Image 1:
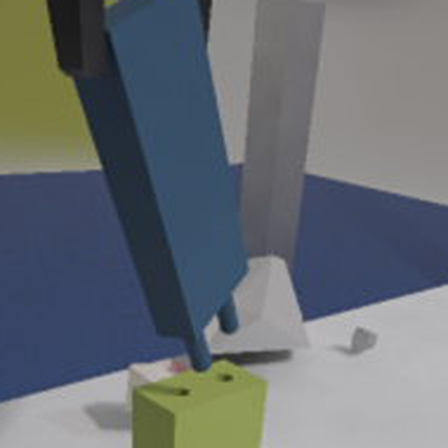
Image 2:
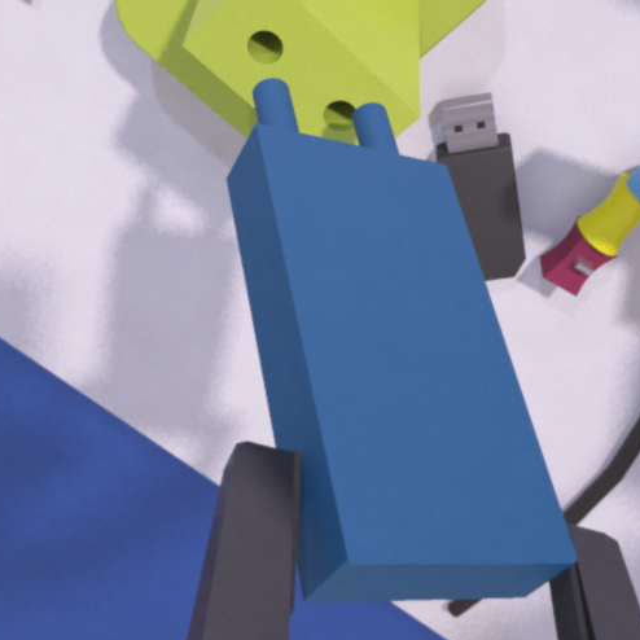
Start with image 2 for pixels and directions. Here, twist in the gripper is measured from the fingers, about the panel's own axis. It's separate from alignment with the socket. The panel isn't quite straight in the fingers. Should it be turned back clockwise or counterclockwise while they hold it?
It should be turned back counterclockwise, 5.2 degrees.
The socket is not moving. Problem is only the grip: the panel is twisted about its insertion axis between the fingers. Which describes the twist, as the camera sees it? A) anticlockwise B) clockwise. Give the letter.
B
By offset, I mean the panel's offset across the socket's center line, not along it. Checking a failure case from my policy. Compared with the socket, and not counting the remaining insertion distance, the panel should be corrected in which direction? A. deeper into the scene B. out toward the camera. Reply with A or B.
A
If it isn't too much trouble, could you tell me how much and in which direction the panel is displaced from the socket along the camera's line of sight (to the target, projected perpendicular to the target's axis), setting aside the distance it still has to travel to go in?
4.0 mm toward the camera
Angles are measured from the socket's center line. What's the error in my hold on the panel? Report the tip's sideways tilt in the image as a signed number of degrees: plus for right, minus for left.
-16.0°
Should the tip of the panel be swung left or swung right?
It should be swung right.
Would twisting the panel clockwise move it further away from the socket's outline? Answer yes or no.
No
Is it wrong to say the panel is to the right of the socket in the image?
No
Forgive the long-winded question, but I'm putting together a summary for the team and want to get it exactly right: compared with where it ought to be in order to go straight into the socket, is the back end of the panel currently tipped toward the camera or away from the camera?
Away
